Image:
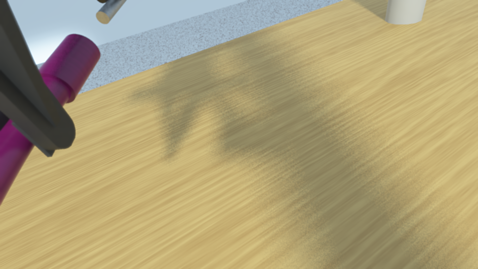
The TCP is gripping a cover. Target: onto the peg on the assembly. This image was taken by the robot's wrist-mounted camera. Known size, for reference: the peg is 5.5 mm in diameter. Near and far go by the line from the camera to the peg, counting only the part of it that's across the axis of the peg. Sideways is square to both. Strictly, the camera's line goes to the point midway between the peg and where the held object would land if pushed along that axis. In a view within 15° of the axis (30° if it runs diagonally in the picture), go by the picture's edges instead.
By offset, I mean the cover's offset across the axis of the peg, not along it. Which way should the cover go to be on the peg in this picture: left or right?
left

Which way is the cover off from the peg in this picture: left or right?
right

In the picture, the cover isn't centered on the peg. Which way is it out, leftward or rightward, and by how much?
Rightward, 1.6 mm

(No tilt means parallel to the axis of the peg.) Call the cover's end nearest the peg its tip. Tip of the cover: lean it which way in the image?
Right

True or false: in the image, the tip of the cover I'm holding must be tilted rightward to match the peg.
True
